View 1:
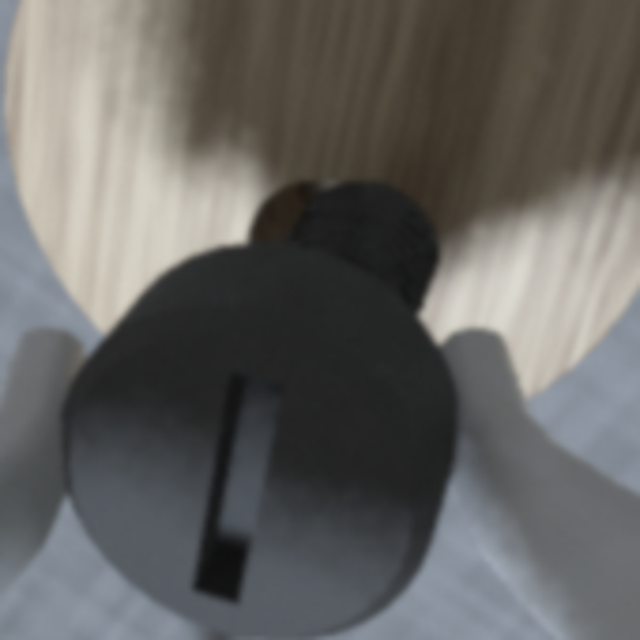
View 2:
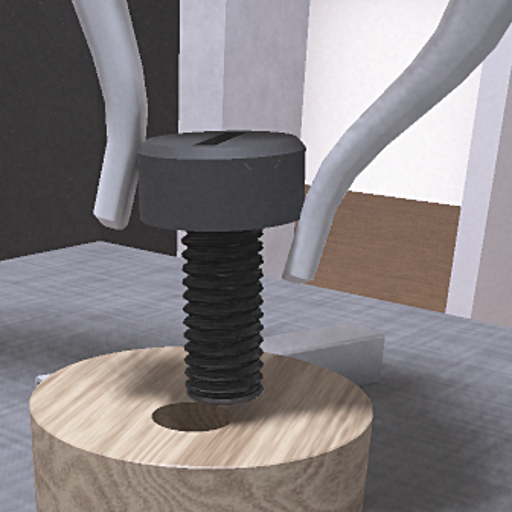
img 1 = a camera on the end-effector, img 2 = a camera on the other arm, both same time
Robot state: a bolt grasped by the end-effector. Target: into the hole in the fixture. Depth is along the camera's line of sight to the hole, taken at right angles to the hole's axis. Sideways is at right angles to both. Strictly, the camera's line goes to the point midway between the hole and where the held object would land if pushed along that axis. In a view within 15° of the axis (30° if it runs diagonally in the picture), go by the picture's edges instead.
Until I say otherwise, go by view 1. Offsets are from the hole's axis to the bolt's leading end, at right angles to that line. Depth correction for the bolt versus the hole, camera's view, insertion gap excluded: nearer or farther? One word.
farther
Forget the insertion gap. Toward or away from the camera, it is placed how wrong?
Too much toward the camera
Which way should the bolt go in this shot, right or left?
It should go left.
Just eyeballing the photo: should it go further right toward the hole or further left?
It should go further left.
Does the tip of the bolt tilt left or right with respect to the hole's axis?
right
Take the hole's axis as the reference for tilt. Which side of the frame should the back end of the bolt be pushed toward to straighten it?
Right
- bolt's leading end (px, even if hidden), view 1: (367, 246)
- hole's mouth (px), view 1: (319, 250)
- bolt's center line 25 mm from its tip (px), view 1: (322, 330)
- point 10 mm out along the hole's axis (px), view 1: (304, 280)
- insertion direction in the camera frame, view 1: [0.23, -0.43, 0.87]
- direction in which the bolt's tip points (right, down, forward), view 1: [0.28, -0.43, 0.86]
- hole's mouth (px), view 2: (192, 416)
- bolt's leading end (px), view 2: (224, 392)
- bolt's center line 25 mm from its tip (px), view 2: (222, 294)
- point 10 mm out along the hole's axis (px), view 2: (193, 378)
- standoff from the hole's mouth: 5.5 mm
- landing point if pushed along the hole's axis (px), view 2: (223, 413)
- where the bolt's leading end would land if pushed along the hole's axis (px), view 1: (374, 230)
